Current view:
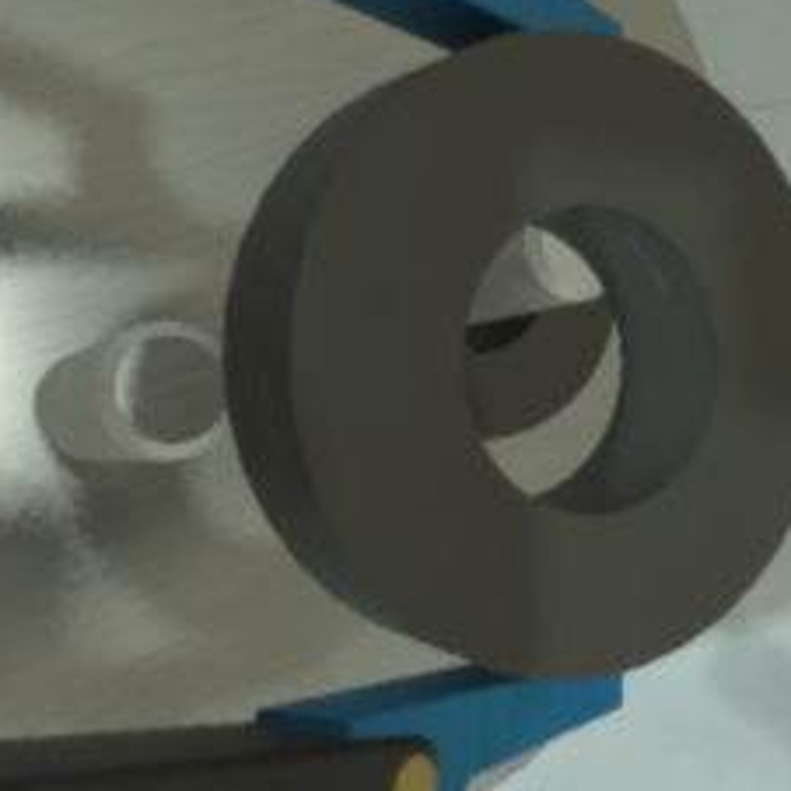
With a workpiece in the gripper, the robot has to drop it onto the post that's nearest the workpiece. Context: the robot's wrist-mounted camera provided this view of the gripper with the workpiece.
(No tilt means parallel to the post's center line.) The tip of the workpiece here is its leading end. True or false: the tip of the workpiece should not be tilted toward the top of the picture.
True
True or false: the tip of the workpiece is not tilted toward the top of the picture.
False
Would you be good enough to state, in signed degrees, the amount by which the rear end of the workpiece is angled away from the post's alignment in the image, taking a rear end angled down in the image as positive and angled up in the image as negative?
+4°
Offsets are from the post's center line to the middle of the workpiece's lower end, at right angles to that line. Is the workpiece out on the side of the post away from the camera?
Yes
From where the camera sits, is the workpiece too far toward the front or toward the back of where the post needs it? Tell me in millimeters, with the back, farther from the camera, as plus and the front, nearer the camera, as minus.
+20.2 mm
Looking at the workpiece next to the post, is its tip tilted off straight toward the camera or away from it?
Its tip is tilted off toward the camera.
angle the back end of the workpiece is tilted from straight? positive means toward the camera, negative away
-2°
